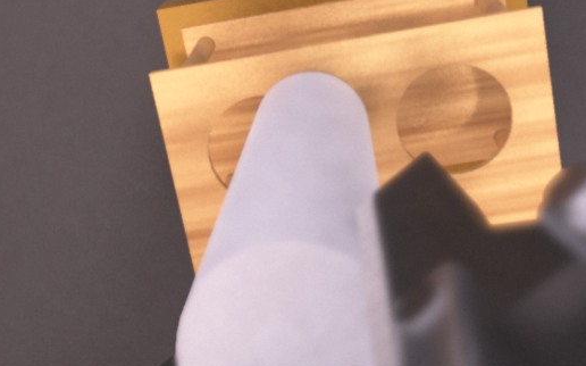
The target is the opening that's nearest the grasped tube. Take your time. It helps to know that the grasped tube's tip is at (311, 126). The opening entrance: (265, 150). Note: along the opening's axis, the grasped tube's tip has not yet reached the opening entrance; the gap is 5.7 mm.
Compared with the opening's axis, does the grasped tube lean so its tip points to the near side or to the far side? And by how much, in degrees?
5 degrees to the far side
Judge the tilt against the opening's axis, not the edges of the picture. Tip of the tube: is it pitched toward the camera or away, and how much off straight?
Away, 5°
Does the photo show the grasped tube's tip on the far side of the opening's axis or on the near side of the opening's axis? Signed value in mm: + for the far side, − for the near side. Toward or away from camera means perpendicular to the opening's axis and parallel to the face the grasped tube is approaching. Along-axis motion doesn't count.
-9
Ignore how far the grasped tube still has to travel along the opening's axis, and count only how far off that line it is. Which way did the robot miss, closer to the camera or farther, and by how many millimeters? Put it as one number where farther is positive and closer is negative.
-9 mm
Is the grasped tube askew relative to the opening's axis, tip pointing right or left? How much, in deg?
1 degree right
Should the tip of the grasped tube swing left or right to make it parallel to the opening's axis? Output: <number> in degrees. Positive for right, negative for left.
-1
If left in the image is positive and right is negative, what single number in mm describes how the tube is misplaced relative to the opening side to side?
-9 mm
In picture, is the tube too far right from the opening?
Yes
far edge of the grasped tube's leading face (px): (305, 175)
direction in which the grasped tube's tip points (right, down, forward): [0.02, -0.14, 0.99]
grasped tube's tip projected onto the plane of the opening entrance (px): (312, 117)
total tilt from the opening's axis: 5 degrees
